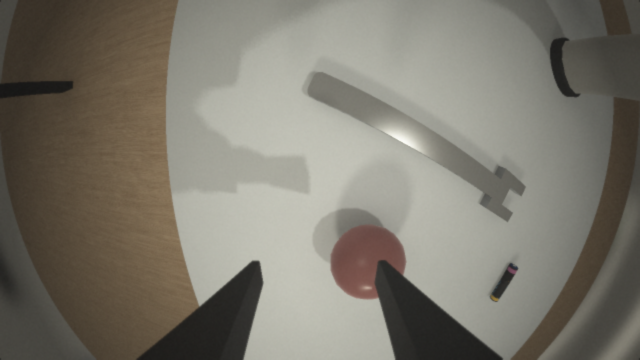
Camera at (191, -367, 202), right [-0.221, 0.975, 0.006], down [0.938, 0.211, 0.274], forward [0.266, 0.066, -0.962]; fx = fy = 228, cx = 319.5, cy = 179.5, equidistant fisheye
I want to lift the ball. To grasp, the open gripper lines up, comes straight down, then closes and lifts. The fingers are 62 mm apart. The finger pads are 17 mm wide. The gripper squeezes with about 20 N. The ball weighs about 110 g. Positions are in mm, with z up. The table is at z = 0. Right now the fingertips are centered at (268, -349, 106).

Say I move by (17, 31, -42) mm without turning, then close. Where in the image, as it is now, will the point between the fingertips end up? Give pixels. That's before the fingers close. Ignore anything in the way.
(354, 261)

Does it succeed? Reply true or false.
false

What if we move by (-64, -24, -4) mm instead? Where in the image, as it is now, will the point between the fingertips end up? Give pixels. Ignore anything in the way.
(298, 143)

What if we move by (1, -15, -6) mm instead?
(291, 263)
